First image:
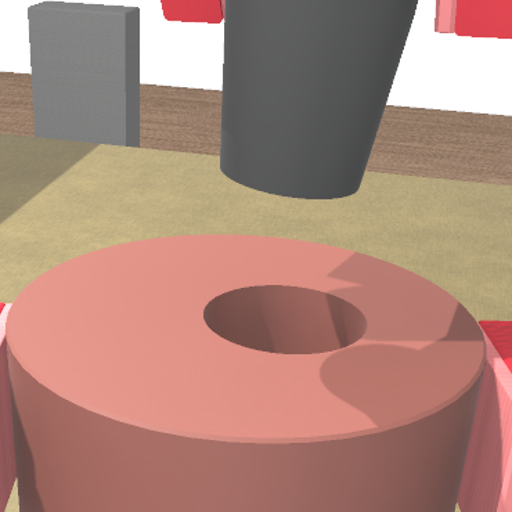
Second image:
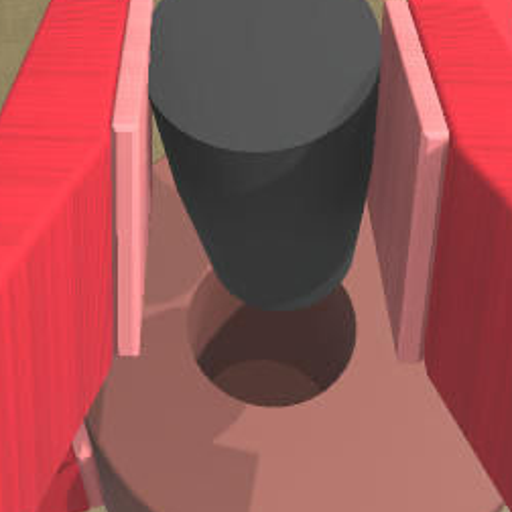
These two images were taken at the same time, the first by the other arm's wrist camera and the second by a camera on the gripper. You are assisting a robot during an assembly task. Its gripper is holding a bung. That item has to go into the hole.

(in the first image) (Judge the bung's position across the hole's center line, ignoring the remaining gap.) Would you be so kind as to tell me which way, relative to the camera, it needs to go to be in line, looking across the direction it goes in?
Away from the camera
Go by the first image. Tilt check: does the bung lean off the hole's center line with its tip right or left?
Left
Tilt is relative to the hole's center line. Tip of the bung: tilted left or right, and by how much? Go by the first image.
Left by 5°
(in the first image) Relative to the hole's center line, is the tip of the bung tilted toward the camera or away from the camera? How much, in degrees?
Away, 1°
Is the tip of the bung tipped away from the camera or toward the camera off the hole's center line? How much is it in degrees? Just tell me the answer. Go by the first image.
Away, 1°
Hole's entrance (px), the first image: (284, 317)
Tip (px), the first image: (289, 174)
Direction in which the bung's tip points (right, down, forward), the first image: [-0.11, 0.87, 0.48]
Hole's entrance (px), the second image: (271, 324)
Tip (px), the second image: (281, 242)
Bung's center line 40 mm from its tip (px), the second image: (260, 51)
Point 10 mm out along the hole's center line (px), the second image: (274, 292)
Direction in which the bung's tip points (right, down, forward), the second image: [0.09, 0.58, 0.81]
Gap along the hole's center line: 20.1 mm
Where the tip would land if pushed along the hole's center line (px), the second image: (275, 311)
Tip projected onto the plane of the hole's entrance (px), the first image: (277, 321)
